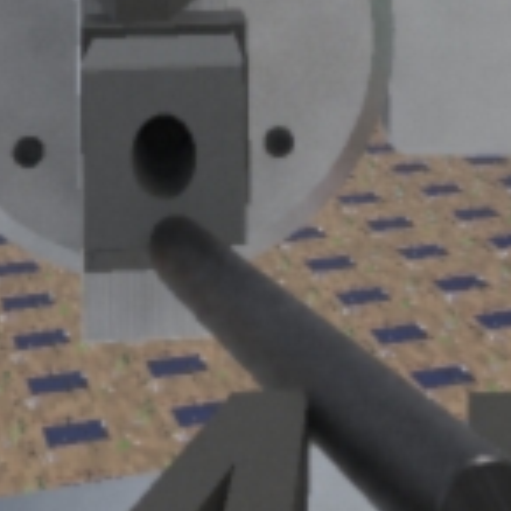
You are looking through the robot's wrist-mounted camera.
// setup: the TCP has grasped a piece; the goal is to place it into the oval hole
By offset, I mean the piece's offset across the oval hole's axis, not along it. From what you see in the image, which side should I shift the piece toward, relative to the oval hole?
The left

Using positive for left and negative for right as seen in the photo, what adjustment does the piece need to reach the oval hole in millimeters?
+1.8 mm

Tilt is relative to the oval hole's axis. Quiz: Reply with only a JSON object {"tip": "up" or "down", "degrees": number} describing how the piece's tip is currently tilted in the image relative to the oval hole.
{"tip": "down", "degrees": 4}

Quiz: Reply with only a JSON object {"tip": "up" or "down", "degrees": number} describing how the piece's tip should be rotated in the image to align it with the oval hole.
{"tip": "up", "degrees": 4}

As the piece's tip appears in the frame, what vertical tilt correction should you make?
Tip tilted up

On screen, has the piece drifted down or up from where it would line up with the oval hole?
Down

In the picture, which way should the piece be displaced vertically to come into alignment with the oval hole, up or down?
Up

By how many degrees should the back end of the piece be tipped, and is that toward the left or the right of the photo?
10°, toward the left.

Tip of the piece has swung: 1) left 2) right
1

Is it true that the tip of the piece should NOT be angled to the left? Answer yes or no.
yes

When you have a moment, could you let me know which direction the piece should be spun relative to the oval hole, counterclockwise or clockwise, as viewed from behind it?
Clockwise

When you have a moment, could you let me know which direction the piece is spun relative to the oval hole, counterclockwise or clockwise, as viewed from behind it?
Counterclockwise

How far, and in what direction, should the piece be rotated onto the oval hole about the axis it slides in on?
26 degrees clockwise
